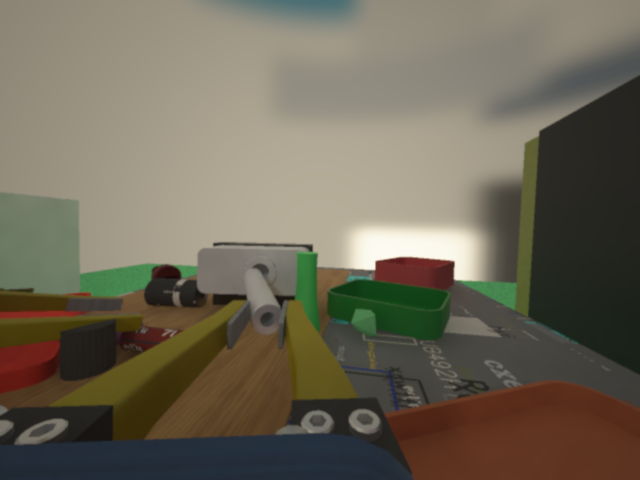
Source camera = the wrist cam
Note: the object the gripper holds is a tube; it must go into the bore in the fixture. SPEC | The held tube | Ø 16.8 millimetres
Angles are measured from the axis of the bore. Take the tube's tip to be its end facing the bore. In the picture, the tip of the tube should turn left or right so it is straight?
right
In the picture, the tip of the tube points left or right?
left
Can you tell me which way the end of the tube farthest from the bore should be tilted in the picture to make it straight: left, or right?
Left
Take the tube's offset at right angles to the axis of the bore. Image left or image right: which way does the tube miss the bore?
Image left
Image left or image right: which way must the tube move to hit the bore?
Image right
